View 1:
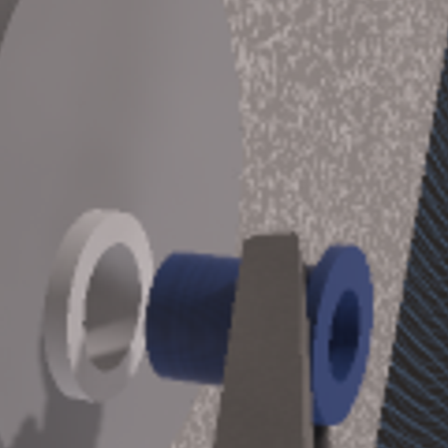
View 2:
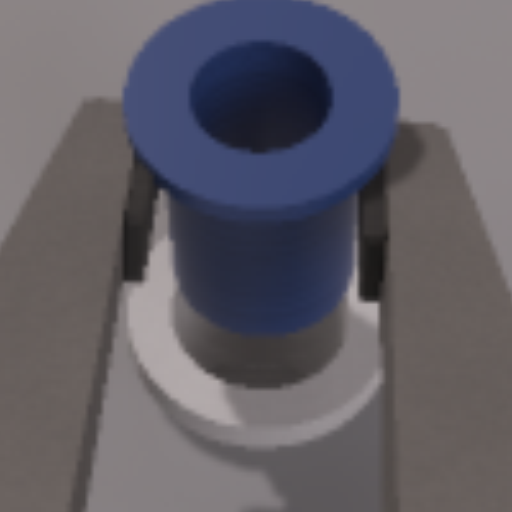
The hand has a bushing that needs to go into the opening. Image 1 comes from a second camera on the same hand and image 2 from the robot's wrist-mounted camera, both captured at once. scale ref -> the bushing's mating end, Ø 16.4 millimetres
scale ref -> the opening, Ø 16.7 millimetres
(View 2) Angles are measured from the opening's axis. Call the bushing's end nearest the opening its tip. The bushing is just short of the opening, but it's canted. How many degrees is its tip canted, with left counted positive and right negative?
-2°
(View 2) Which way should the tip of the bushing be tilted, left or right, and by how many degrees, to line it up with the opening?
Left, 2 degrees
